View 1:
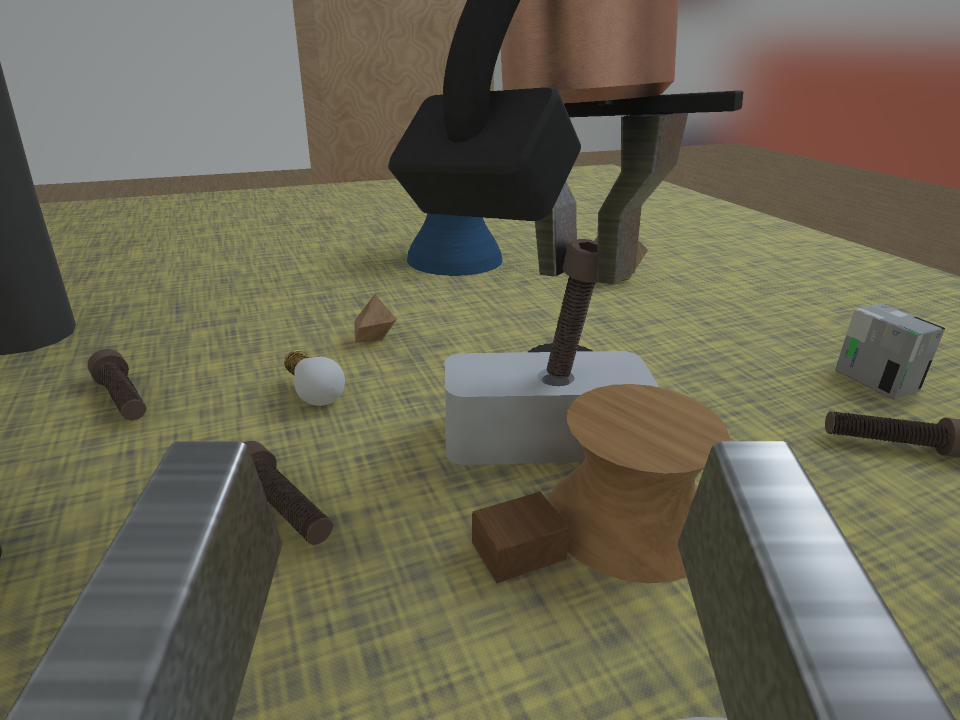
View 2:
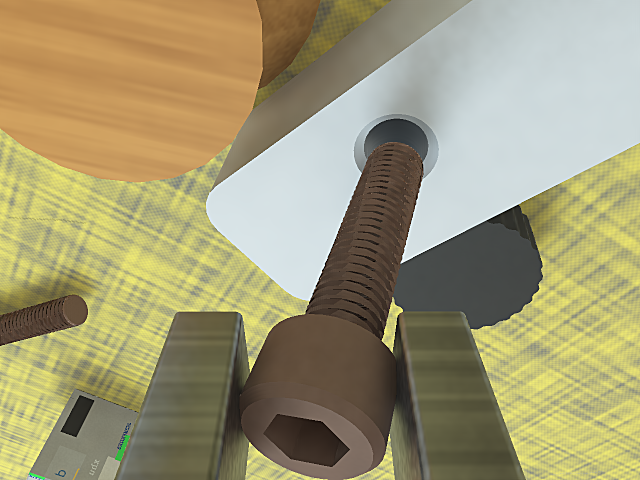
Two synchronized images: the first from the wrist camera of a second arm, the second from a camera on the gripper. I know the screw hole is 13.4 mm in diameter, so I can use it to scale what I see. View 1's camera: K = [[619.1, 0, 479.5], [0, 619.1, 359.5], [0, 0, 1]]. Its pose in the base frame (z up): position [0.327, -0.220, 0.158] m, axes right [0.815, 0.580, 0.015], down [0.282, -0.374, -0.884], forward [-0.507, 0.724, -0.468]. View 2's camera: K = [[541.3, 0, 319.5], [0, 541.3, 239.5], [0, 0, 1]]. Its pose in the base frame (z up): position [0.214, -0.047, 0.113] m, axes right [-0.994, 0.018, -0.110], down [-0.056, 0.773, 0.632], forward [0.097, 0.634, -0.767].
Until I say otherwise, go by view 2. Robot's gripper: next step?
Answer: Swing the grasped bolt's rear end 9° to the right, pivoting on its tip. Move the grasped bolt 2.1 mm toward the viewer. Then guide it straight in.
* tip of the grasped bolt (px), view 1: (558,371)
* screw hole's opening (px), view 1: (555,377)
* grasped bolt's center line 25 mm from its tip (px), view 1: (569,326)
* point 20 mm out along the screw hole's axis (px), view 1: (559,339)
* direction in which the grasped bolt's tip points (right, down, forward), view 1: [-0.14, 0.82, 0.55]
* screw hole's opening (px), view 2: (395,152)
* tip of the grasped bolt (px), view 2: (395,166)
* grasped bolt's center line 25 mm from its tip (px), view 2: (371,239)
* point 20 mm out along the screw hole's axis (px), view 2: (395,209)
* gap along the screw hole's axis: 1.9 mm
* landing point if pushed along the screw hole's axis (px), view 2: (395,161)
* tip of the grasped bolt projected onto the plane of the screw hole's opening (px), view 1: (557,375)
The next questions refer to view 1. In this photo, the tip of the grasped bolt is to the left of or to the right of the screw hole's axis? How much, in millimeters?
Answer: 0.9 mm right
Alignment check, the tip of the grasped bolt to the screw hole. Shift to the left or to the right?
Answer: left
